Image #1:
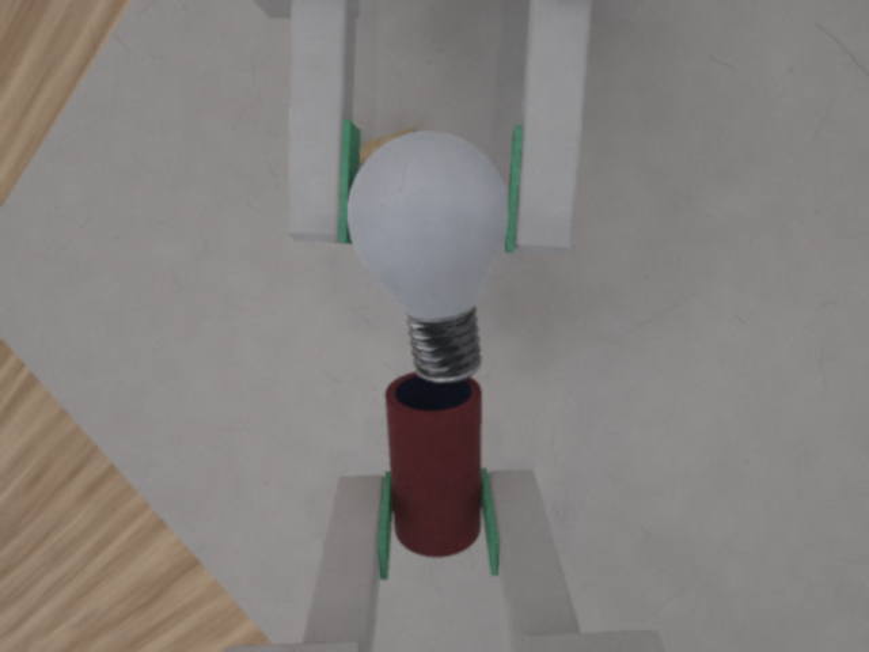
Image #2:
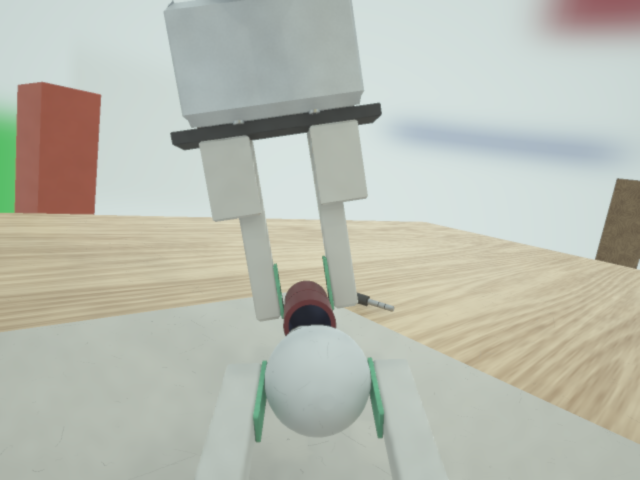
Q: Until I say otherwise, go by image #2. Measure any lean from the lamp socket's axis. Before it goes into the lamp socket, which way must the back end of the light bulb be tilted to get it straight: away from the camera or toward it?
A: The back end must be tilted 2° away from the camera.
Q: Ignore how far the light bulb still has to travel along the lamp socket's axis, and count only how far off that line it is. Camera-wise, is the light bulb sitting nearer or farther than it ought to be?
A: farther
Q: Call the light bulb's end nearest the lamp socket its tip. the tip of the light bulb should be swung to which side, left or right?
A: right
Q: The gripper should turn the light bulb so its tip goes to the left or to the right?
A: So the tip goes to the right.
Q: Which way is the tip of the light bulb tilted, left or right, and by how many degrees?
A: Left, 6 degrees
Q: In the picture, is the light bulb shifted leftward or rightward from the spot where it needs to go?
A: It's shifted leftward.
